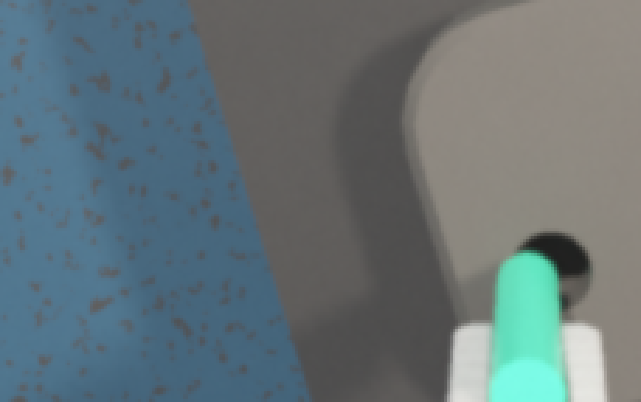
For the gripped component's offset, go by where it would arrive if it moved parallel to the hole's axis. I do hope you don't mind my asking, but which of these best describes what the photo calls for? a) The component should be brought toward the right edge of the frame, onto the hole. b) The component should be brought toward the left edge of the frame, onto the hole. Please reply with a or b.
a
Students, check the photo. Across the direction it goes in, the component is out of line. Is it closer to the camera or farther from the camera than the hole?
Farther
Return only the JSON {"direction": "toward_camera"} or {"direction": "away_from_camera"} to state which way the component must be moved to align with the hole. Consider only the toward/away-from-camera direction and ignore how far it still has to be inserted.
{"direction": "toward_camera"}
